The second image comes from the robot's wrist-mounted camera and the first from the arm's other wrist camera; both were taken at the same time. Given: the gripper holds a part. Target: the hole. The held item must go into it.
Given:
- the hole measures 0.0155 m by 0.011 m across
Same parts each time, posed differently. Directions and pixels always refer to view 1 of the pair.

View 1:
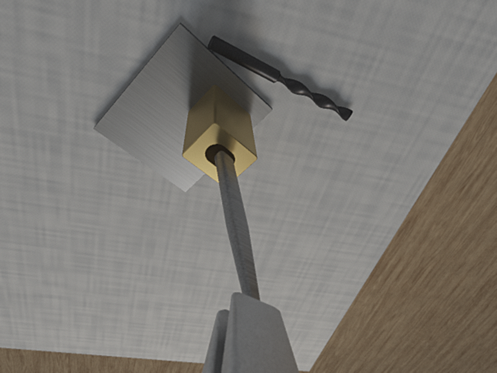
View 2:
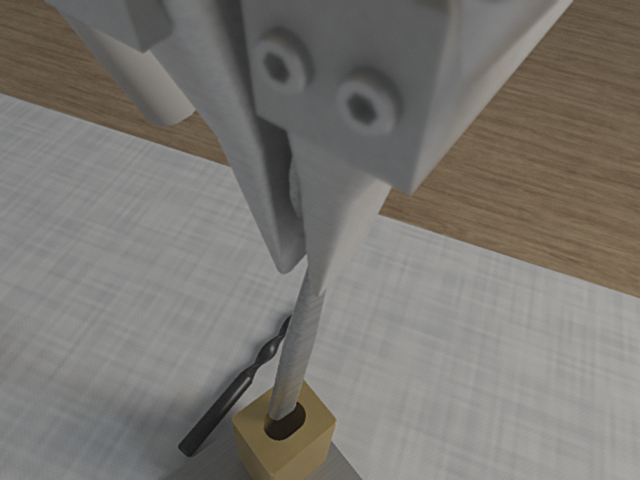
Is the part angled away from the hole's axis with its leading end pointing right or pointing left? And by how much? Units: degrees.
left, 5.8°
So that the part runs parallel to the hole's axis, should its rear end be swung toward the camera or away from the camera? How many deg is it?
toward, 5.0°
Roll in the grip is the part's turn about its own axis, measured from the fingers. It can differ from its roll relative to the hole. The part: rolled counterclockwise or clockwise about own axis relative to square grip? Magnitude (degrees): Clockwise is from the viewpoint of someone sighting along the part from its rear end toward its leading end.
clockwise, 14.1°
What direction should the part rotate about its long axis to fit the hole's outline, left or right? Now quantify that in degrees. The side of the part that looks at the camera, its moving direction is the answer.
left, 0.6°
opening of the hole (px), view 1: [220, 156]

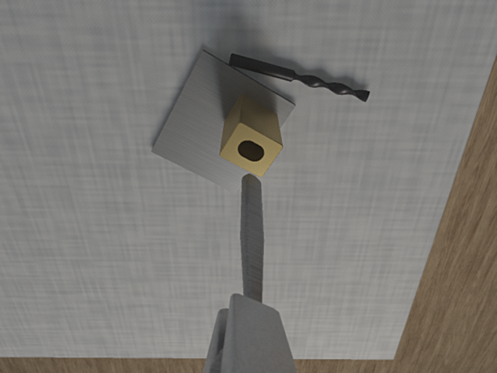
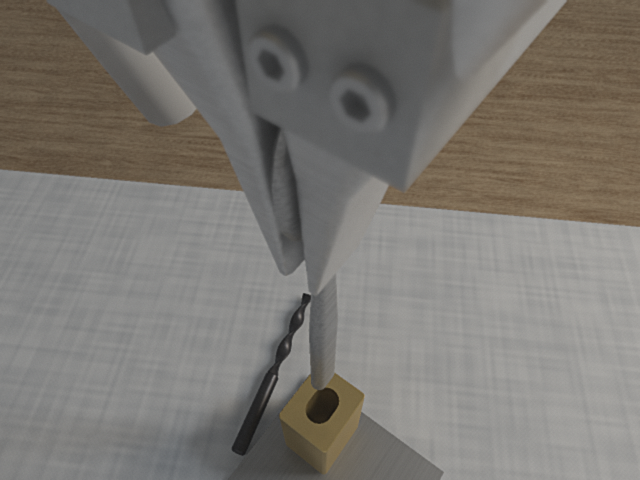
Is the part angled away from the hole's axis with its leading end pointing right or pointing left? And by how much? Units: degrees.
0.0°
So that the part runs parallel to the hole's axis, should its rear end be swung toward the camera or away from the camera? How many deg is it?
0.0°
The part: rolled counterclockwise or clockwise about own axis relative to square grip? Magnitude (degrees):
0.0°
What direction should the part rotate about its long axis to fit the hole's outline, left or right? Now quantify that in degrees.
0.0°
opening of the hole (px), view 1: [251, 151]

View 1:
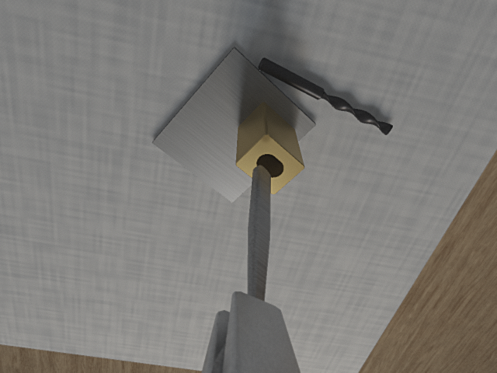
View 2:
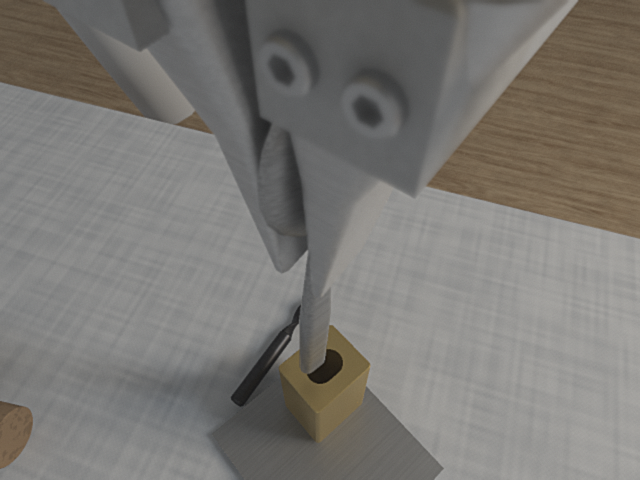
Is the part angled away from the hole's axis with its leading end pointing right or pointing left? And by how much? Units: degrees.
right, 3.3°
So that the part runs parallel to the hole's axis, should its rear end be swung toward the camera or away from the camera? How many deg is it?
toward, 1.9°
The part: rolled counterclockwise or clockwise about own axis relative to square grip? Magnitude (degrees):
clockwise, 13.9°
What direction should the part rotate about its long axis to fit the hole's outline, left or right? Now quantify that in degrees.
left, 1.9°
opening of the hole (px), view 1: [270, 165]

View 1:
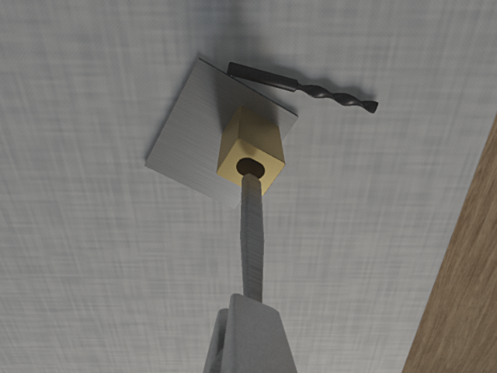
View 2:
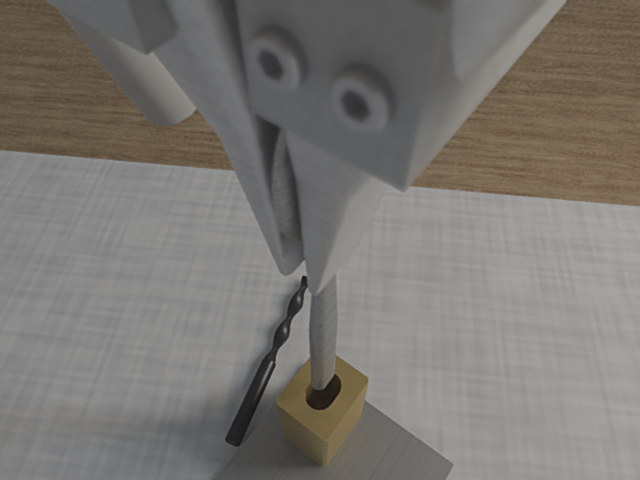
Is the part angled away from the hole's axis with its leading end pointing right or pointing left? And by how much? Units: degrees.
0.0°
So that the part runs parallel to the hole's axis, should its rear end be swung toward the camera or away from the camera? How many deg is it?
away, 0.1°
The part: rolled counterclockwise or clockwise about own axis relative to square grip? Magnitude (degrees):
0.0°
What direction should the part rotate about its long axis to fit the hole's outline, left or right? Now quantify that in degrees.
0.0°
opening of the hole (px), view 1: [250, 168]

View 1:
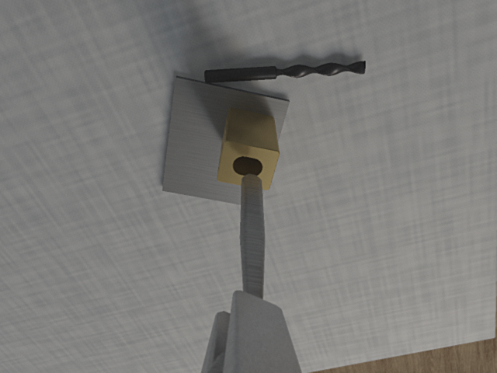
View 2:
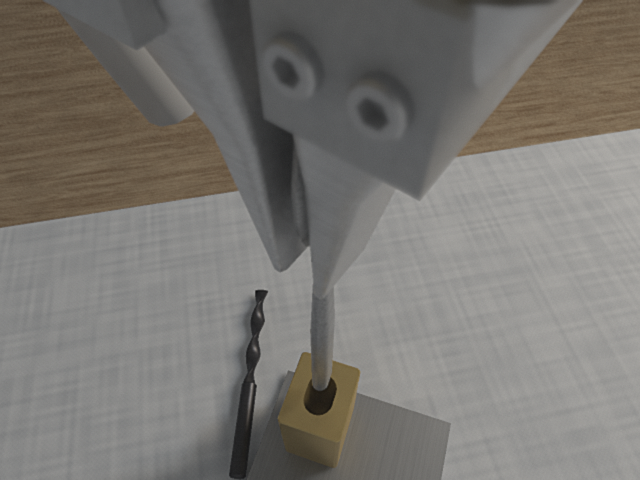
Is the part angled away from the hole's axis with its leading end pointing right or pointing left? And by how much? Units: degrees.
0.0°
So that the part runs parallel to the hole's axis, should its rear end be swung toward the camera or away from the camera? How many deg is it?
0.0°
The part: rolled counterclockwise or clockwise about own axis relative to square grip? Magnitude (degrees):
counterclockwise, 18.4°
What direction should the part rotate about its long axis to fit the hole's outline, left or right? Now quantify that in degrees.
0.0°
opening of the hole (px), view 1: [247, 166]
